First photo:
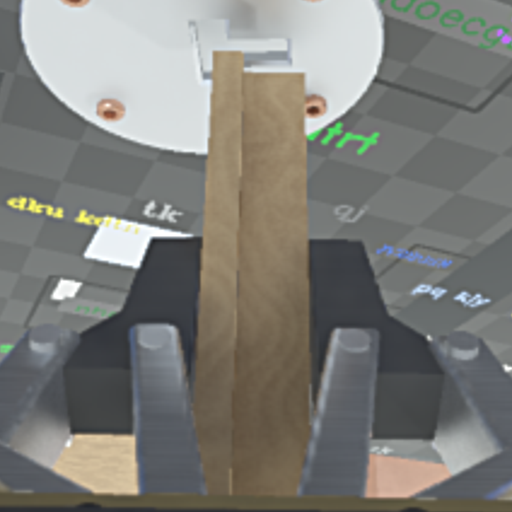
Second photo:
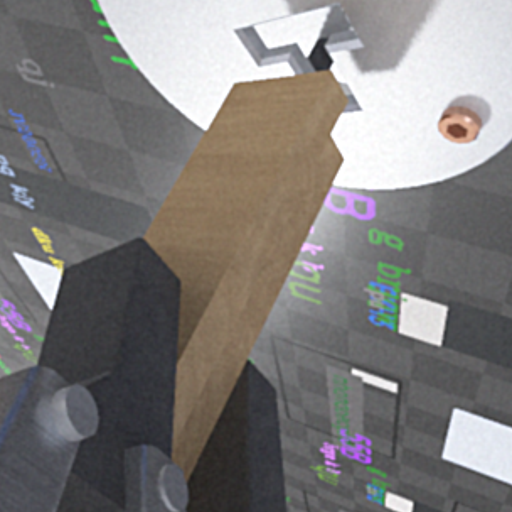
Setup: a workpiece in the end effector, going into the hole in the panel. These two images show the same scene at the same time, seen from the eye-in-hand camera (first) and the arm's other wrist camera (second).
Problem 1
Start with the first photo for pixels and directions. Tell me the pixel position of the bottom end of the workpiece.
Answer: (259, 82)
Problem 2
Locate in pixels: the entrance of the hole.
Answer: (242, 53)
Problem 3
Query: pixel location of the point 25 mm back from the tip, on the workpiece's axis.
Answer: (257, 189)
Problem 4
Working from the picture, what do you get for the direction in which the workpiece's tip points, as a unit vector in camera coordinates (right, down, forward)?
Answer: [0.01, -0.85, 0.52]
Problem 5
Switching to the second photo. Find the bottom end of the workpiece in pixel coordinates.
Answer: (306, 120)
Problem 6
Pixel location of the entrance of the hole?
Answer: (313, 67)
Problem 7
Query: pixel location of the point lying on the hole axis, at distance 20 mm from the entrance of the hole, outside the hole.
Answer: (260, 167)
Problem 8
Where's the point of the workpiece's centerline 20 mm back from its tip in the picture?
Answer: (251, 223)
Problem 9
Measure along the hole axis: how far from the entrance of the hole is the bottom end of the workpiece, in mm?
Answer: 7.4 mm
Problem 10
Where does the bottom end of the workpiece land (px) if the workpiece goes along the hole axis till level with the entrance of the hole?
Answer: (324, 84)
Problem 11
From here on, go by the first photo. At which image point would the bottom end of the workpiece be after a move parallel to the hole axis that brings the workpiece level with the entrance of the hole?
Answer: (259, 53)
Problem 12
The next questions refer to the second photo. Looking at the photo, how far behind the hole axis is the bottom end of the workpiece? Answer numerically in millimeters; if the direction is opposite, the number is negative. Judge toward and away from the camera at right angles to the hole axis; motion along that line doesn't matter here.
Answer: 2.3
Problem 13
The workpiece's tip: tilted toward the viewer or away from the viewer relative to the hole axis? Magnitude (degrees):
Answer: 0 degrees
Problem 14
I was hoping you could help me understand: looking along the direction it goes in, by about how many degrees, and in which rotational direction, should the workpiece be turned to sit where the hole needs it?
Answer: 4° counterclockwise
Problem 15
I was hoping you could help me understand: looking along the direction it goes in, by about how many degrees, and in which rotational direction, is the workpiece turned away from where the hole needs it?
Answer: 4° clockwise
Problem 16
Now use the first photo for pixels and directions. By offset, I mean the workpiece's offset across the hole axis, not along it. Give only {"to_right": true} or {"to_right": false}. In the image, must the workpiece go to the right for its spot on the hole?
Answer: {"to_right": false}
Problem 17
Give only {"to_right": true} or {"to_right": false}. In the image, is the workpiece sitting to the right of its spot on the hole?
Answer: {"to_right": true}
